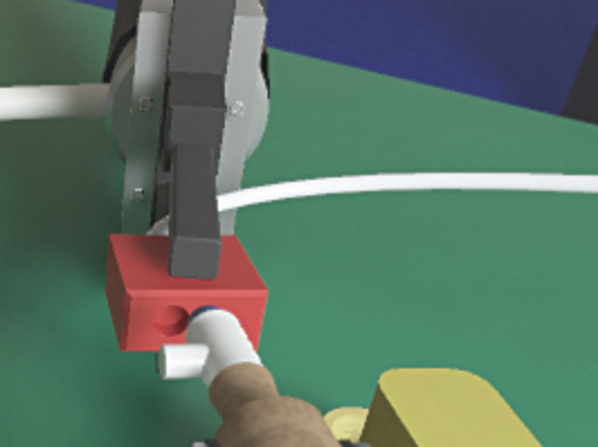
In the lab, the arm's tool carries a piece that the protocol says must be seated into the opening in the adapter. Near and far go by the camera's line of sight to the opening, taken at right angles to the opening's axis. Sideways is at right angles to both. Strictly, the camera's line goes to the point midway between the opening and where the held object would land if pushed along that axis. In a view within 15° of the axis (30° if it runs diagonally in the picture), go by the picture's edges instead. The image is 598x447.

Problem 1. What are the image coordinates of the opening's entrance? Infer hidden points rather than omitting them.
(171, 321)

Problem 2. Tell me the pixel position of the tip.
(205, 319)

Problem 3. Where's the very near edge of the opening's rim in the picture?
(166, 307)

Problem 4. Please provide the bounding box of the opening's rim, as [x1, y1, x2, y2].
[153, 306, 189, 336]

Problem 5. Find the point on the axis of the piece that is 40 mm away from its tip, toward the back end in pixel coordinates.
(267, 440)

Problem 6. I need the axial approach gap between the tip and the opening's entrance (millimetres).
24 mm

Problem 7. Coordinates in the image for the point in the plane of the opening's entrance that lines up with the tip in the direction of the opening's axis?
(182, 266)

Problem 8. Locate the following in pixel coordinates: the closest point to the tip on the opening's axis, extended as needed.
(193, 379)

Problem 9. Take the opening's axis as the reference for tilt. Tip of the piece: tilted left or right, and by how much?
Left by 2°

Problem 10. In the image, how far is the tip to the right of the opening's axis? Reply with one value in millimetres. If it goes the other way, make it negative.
7

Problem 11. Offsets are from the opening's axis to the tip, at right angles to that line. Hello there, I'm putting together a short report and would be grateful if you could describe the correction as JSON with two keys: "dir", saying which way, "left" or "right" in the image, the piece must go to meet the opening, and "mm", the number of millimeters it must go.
{"dir": "left", "mm": 7}

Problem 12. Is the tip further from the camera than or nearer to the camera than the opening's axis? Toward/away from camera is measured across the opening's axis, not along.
Nearer

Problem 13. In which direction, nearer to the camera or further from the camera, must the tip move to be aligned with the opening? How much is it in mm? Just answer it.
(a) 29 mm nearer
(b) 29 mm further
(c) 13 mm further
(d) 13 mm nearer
c

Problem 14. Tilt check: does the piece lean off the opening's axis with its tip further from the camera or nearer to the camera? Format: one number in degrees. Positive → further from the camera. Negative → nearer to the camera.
-1
